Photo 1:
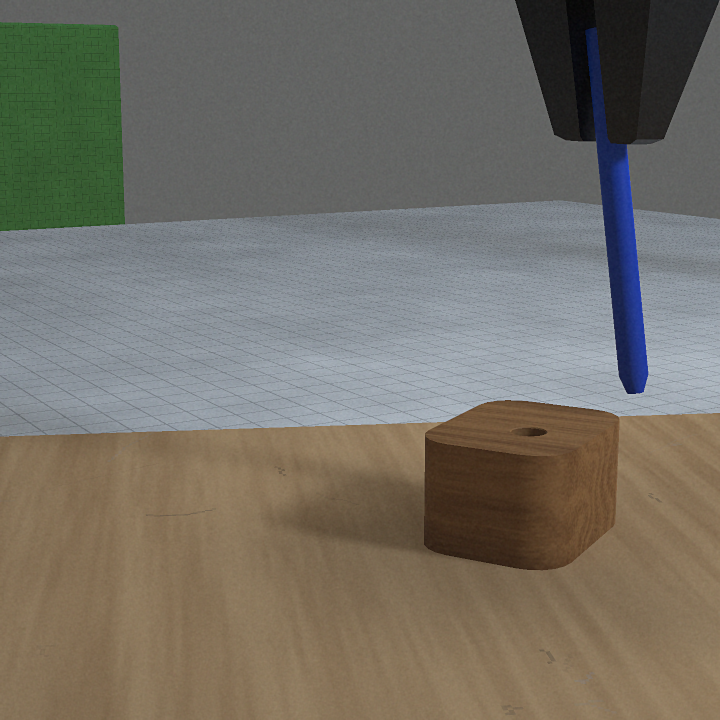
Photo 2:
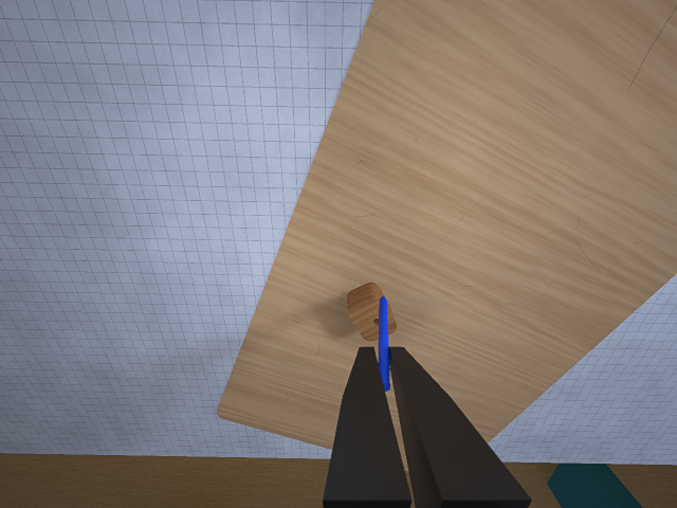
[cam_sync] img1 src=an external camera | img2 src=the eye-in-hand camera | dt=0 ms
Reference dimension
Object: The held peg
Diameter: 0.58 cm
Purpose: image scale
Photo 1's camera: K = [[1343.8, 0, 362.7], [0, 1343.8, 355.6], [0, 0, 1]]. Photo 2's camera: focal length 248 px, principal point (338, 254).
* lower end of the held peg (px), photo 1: (635, 392)
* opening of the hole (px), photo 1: (528, 431)
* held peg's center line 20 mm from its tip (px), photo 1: (625, 292)
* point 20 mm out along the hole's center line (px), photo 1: (531, 327)
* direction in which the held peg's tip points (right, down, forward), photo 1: [0.11, 0.99, 0.09]
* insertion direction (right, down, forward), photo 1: [0.00, 0.98, 0.20]
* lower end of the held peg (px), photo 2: (383, 298)
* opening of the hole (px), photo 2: (377, 322)
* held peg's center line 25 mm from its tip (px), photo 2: (383, 321)
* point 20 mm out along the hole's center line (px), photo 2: (381, 340)
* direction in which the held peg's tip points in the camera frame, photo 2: [0.16, -0.43, 0.89]
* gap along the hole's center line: 4.9 mm
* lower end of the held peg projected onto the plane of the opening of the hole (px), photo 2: (382, 294)
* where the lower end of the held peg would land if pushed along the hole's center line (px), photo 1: (634, 416)
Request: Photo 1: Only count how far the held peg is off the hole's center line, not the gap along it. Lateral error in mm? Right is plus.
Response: 20.1 mm
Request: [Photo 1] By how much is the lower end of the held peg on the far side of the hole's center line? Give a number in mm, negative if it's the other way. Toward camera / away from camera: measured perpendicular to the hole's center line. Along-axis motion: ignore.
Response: 15.2
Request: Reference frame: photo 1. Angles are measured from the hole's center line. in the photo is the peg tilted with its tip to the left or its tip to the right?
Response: right
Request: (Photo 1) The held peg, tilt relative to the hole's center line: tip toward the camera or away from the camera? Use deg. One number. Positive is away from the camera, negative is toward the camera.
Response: -5
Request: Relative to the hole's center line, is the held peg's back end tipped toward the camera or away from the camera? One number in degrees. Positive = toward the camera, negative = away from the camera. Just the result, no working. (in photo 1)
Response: -5
